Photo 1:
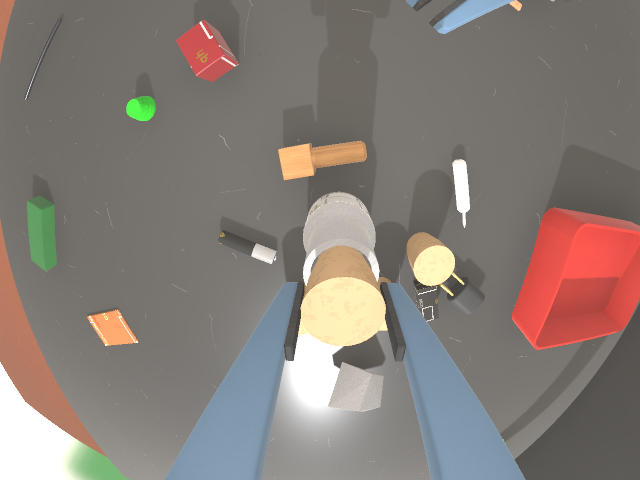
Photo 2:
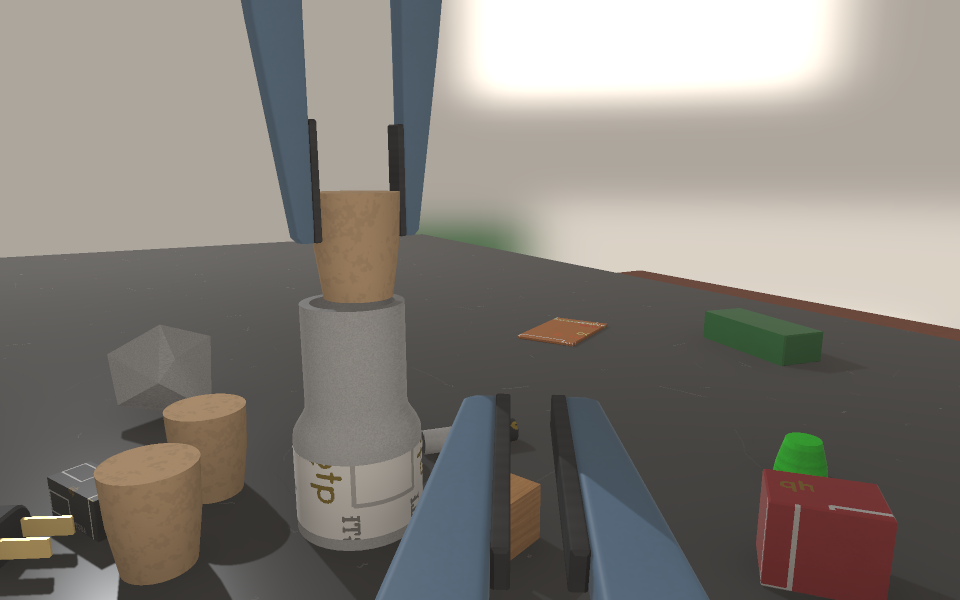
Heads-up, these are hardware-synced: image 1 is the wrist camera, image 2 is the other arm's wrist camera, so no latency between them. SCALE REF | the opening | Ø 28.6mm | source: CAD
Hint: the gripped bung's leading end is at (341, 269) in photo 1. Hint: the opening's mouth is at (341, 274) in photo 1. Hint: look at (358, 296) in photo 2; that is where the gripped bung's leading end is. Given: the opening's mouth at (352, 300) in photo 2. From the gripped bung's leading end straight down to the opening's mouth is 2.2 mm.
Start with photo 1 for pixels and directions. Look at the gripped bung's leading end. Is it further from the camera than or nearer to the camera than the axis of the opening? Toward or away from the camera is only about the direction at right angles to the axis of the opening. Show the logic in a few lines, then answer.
Photo 1: leading end at (341, 269), opening at (341, 274)
Photo 2: leading end at (358, 296), opening at (352, 300)
Let g be the gap along the axis, d the offset away from photo 1's camera, and s the offset to the right in photo 1
s ≈ 0.0 mm
In photo 1 it looks -2.4 mm out along the axis: 0.47 g + 0.88 d = -2.4
In photo 2 it looks 1.5 mm out along the axis: 0.98 g + 0.16 d - 0.11 s = 1.5
Solving: g = 2.2 mm, d = -3.9 mm
=> Nearer

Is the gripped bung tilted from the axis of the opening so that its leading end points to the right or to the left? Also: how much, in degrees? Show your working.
Leading end at (341, 269)
30 mm back along its center line: (342, 307)
If it were straight, that would be at (342, 307)
The difference has a component of 0.0 px to the left
At about 2.83 px/mm, that's 0.0 / 2.83 = 0.0 mm
Its rear end leans asin(0.0 / 30) = 0° that way
=> 0°
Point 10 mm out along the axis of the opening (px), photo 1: (341, 285)
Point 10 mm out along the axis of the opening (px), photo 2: (351, 271)
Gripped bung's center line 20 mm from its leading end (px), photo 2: (356, 236)
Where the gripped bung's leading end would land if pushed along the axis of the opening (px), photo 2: (358, 302)
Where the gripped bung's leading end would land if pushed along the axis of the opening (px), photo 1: (341, 267)

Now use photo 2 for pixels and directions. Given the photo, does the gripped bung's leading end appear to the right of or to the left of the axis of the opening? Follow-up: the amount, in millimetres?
2.1 mm right
